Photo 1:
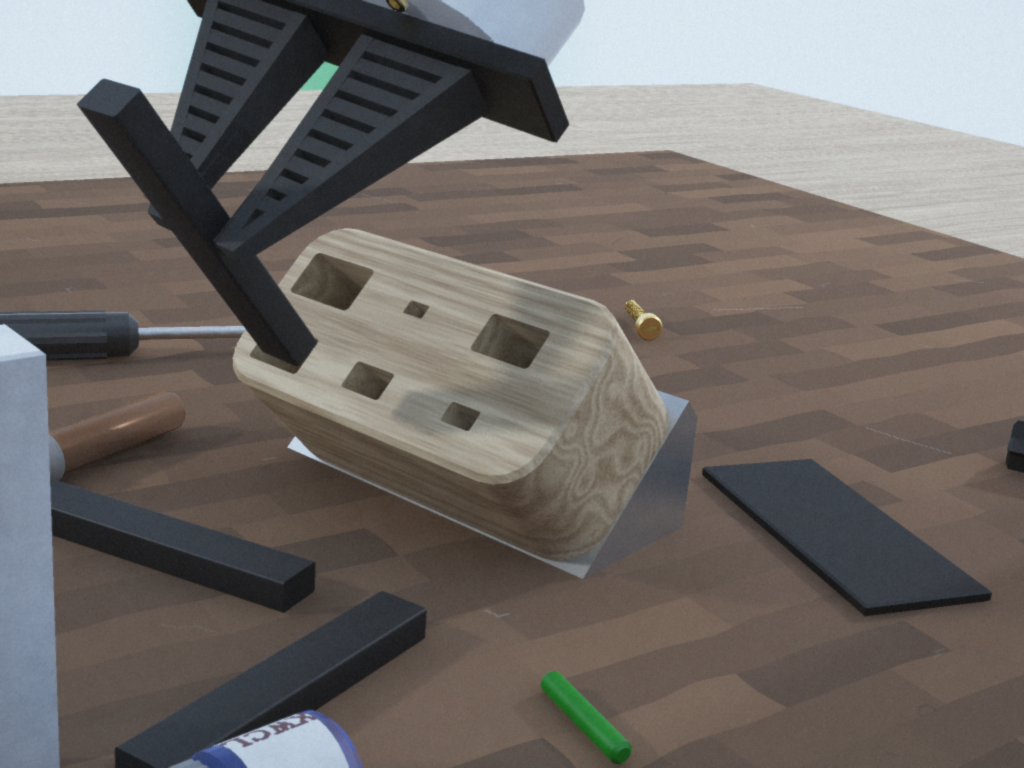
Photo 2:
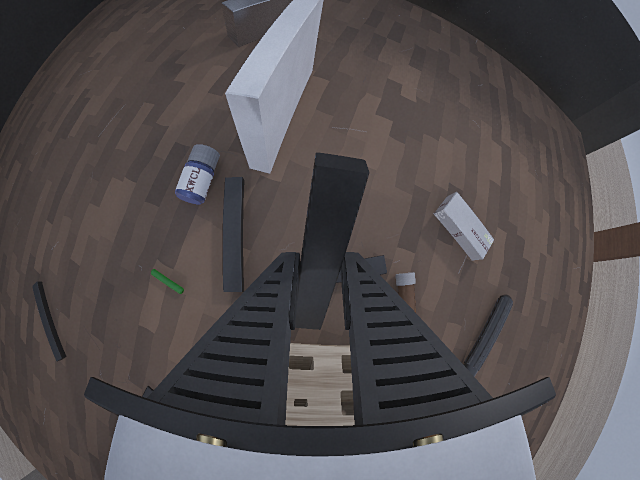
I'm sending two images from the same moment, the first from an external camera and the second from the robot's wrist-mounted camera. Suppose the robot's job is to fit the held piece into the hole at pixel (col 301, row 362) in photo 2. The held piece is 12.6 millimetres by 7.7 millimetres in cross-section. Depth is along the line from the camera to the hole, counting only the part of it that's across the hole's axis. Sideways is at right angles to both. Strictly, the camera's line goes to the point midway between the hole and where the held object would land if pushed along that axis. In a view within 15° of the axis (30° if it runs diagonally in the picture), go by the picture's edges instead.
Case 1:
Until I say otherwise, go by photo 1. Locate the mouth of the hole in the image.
(367, 380)
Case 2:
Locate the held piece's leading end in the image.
(289, 346)
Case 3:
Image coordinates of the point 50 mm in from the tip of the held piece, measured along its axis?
(177, 192)
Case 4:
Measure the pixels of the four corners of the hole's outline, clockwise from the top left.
(357, 360), (395, 374), (377, 401), (340, 386)
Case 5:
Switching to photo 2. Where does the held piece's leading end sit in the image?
(307, 321)
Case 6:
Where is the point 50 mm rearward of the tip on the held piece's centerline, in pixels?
(324, 240)
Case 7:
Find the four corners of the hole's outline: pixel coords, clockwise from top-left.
(289, 355), (313, 356), (313, 370), (288, 369)
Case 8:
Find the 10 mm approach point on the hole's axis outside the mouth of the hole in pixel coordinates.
(303, 355)
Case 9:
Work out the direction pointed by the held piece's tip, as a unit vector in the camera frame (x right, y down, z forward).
[-0.14, 0.72, 0.68]
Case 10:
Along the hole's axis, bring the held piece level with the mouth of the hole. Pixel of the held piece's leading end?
(302, 348)
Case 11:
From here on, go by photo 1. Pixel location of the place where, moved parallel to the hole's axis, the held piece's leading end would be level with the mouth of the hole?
(346, 409)
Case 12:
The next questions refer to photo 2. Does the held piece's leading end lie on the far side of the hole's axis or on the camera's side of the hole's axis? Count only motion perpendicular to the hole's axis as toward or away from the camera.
Far side
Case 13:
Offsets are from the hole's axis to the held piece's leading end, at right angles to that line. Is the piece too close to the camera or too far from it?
Too far
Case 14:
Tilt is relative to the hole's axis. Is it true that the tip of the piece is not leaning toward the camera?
Yes
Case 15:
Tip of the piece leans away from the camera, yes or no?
Yes
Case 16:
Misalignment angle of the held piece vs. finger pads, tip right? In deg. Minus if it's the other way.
-8
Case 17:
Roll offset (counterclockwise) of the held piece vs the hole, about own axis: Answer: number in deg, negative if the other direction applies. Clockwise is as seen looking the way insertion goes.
-2
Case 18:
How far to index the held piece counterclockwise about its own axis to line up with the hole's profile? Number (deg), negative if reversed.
+2
